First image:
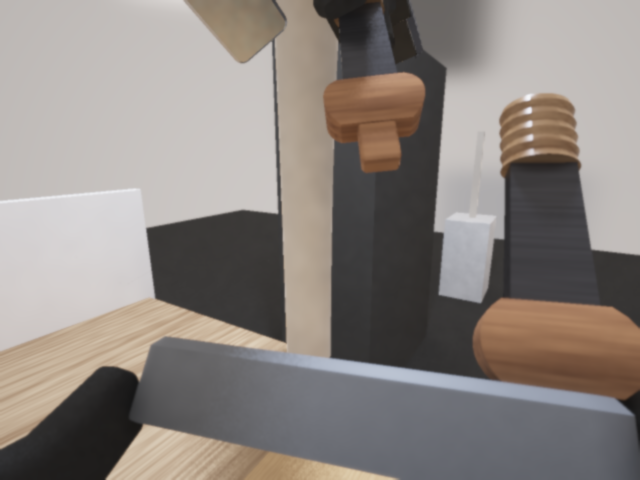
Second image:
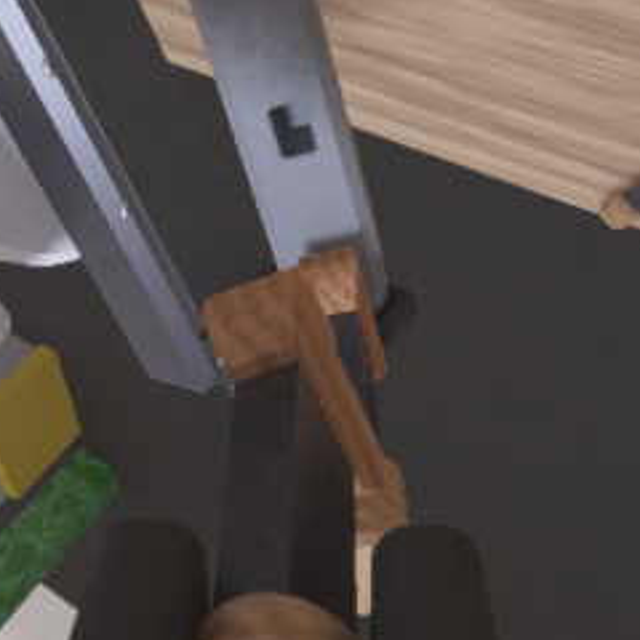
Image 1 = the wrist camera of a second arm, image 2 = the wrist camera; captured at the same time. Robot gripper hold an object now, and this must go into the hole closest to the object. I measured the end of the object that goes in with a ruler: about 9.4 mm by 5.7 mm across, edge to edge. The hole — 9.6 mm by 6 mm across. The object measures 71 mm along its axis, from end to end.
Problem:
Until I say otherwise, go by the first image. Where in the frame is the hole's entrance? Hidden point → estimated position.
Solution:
x=360, y=364

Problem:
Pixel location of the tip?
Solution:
x=381, y=165

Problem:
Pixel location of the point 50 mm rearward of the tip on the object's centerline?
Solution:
x=360, y=25

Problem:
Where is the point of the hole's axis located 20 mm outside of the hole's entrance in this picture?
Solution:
x=370, y=267

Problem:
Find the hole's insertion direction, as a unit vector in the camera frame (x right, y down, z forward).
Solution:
[-0.14, 0.93, -0.34]

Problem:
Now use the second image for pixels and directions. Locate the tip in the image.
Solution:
x=300, y=311

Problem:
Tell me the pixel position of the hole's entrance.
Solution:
x=293, y=131

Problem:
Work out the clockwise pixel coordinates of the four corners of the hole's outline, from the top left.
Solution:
x=267, y=110, x=303, y=101, x=318, y=152, x=283, y=160

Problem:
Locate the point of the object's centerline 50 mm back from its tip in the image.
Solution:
x=288, y=623

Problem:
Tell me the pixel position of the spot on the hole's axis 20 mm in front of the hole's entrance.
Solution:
x=296, y=197

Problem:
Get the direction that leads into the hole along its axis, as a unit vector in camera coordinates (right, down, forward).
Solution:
[0.02, -0.54, 0.84]

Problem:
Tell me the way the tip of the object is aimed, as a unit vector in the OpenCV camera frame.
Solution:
[0.08, -0.35, 0.93]

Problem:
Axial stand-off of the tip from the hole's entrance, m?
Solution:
0.046 m

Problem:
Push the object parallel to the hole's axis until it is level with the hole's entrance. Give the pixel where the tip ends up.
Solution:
x=293, y=131

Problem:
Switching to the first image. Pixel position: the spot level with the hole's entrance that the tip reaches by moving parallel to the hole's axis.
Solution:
x=360, y=364

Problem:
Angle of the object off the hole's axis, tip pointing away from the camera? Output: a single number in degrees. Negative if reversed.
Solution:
-2

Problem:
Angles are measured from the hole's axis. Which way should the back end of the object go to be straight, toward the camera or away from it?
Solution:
Toward the camera, by 2°.

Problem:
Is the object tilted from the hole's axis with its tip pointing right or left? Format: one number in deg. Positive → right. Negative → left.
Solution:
+12

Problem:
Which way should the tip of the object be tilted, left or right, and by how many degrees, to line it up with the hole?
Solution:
Left, 12 degrees

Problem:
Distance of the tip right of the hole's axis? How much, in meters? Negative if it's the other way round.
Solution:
0.000

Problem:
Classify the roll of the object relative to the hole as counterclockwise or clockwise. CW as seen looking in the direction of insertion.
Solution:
counterclockwise

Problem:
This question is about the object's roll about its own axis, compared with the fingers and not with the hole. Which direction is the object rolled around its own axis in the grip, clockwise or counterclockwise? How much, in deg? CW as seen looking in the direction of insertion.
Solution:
counterclockwise, 22°

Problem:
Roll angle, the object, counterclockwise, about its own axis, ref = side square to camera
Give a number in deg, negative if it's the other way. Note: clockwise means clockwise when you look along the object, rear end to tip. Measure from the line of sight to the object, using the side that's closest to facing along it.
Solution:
+8
